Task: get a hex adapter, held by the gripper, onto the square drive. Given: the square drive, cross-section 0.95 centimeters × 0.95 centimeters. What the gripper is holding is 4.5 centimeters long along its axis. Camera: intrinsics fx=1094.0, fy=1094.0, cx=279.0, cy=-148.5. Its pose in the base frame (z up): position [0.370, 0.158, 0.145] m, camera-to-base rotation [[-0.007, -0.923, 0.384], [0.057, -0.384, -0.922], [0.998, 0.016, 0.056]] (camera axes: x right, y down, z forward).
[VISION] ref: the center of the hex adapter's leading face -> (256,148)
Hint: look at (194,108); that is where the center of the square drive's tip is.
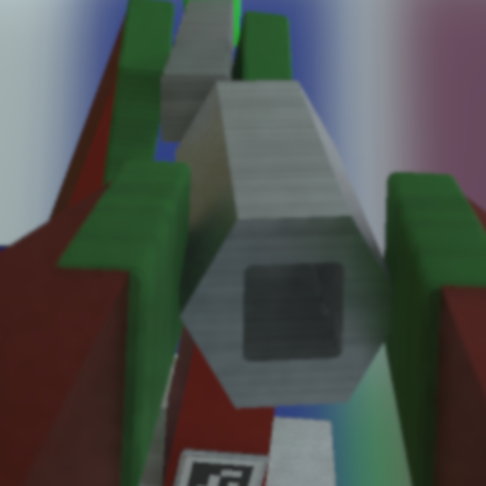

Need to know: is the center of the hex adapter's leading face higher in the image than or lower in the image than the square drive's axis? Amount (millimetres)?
5.0 mm lower

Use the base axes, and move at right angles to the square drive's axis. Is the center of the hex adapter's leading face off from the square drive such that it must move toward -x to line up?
No

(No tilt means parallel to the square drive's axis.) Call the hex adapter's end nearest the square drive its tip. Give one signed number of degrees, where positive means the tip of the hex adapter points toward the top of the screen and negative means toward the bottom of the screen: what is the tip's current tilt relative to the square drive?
5

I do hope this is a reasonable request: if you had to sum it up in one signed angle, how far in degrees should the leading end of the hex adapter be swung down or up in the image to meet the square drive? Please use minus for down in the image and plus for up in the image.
-5°

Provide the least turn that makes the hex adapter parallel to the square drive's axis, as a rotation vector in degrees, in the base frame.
[-4, -2, -5]

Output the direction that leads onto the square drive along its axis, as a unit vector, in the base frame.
[0.39, -0.92, 0.02]

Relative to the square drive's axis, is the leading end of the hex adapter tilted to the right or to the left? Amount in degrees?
4° left

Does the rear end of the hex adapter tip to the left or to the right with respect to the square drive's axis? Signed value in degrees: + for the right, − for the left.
4

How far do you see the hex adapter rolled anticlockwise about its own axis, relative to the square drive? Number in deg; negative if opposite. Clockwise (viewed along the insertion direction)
-1
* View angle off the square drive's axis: 14°
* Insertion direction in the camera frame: [-0.03, -0.01, 1.00]

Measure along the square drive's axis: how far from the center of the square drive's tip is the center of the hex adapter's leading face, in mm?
Unclear when looking along the axis: probably 0 to 4 mm. A look from the side would settle it.
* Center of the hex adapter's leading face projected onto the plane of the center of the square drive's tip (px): (255,143)
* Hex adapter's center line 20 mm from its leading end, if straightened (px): (257,194)
